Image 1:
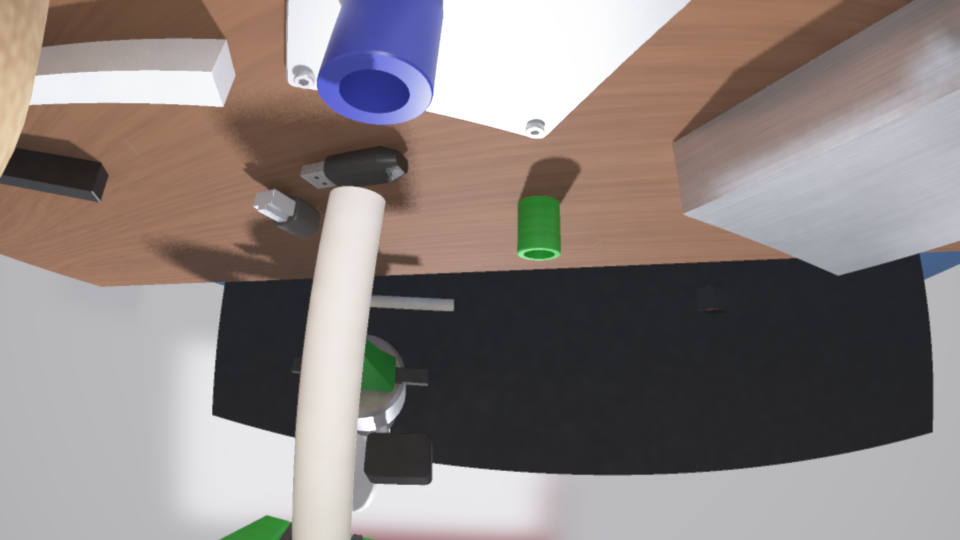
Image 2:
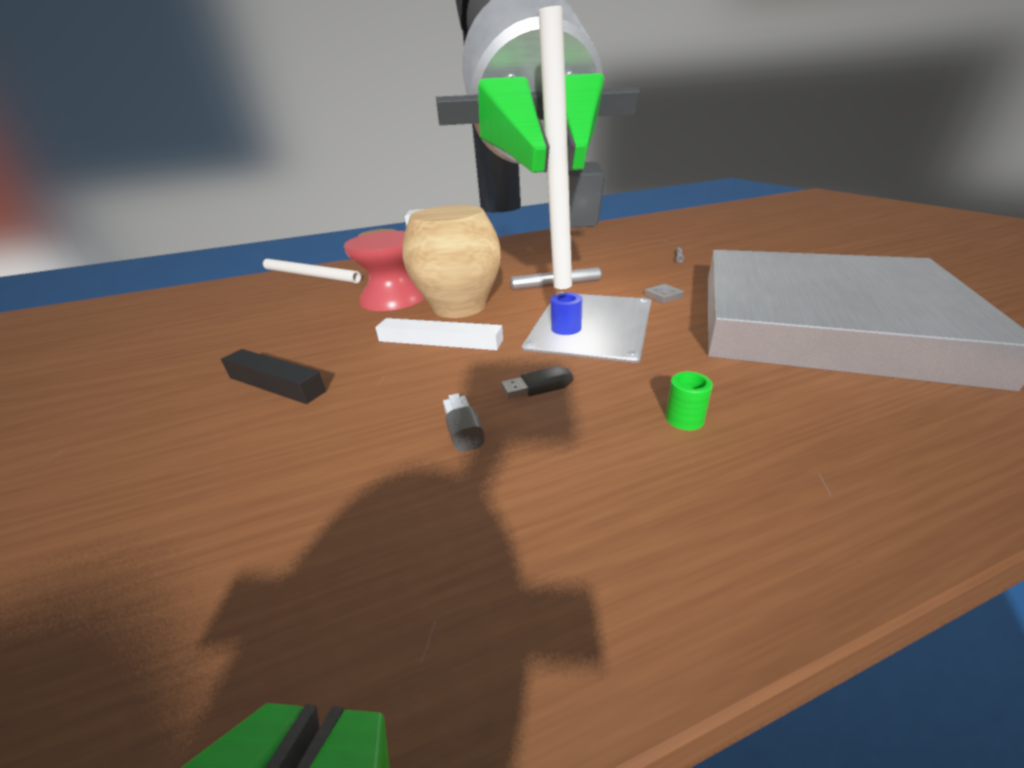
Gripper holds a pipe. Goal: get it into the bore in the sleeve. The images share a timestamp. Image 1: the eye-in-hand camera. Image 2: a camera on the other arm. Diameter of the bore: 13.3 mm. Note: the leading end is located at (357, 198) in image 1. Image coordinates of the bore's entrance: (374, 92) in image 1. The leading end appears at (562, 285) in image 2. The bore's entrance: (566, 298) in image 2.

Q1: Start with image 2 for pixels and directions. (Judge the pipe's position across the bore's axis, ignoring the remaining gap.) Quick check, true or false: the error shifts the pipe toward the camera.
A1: True
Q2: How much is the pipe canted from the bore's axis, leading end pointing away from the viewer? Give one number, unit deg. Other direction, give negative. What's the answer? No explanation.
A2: 1
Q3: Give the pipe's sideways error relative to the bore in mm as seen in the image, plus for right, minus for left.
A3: -2 mm
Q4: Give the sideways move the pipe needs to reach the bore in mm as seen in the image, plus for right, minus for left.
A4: +2 mm
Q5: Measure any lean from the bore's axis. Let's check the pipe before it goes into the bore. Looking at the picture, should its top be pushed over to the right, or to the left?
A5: Right
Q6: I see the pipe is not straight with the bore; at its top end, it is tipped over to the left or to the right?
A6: It is tipped to the left.
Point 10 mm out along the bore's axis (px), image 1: (365, 137)
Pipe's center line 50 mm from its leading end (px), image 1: (324, 454)
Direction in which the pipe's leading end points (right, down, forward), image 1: [0.08, -0.97, 0.25]
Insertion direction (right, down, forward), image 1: [0.04, -0.97, 0.26]
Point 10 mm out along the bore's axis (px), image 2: (566, 284)
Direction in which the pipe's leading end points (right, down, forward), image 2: [0.10, 0.83, 0.55]
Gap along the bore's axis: 15 mm
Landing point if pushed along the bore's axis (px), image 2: (562, 307)
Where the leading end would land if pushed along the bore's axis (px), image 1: (368, 135)
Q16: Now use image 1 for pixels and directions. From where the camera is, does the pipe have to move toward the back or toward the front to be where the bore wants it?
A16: front
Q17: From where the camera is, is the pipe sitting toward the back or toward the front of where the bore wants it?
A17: back
